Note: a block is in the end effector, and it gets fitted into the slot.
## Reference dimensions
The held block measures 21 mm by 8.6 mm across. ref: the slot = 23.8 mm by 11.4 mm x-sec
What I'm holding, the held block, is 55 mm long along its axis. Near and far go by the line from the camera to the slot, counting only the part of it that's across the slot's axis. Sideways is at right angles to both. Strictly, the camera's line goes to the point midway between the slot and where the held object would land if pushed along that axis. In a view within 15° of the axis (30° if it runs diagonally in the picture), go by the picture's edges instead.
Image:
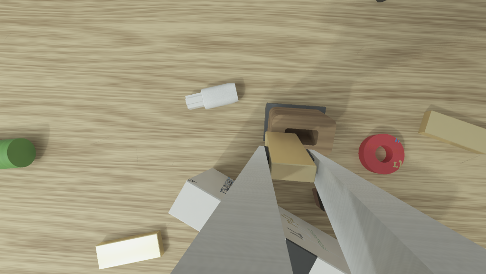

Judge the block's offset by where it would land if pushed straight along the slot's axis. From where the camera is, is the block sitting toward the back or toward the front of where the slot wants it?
front
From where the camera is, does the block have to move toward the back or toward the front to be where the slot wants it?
back
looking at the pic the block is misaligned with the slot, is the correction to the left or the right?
to the right
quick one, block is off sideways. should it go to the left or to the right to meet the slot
to the right
